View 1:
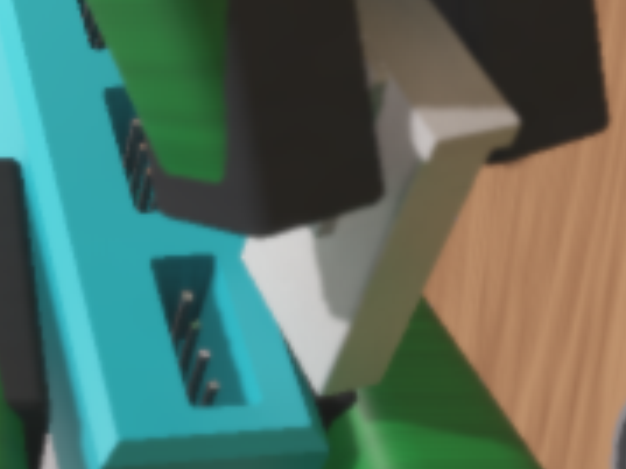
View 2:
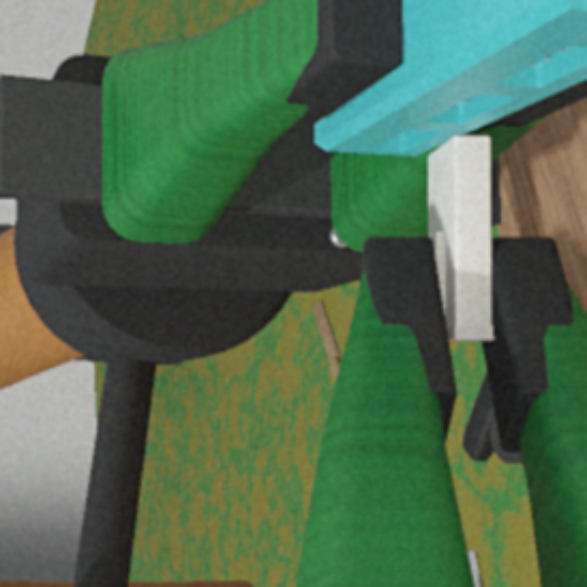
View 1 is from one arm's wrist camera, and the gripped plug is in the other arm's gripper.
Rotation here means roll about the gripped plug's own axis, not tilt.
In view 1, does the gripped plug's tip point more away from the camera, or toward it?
away
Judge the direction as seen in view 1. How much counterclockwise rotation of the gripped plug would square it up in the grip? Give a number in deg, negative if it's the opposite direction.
6
